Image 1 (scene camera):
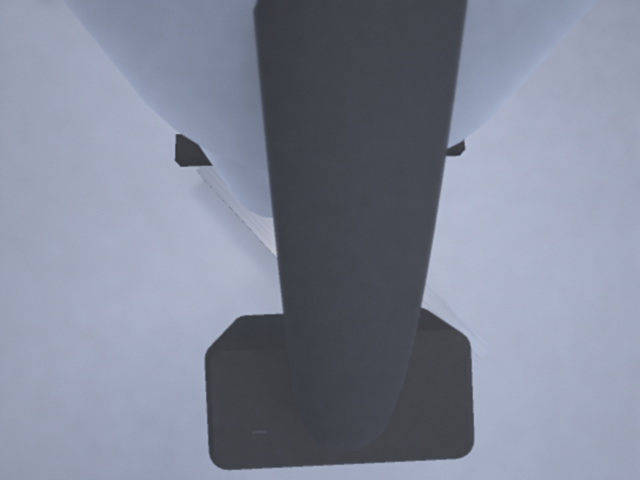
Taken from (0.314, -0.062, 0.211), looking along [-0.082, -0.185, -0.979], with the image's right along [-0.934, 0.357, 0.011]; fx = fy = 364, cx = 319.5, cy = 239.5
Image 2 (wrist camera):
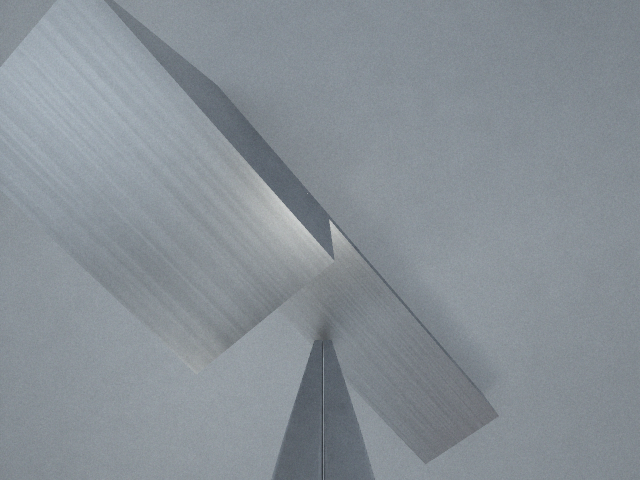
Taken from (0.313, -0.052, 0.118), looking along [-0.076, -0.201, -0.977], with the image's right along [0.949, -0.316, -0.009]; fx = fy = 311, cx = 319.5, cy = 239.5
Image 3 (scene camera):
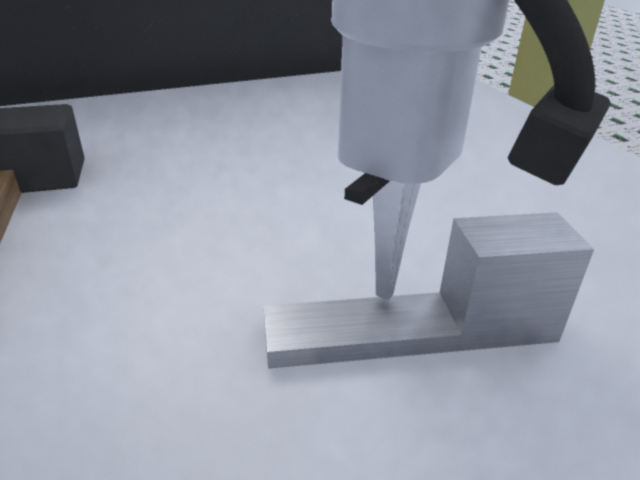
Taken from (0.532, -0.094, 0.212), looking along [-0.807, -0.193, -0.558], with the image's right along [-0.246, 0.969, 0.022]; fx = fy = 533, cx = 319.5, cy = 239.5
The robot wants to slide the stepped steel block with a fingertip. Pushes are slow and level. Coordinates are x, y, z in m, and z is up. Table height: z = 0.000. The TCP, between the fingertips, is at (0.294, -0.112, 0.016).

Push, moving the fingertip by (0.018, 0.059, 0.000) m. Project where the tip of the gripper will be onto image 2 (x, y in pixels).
(318, 177)

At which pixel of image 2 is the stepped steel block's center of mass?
(264, 240)

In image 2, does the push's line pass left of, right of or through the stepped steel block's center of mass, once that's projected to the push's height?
Right of it

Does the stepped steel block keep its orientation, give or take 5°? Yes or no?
No

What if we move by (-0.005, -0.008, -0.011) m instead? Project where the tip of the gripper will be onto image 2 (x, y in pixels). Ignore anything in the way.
(316, 354)
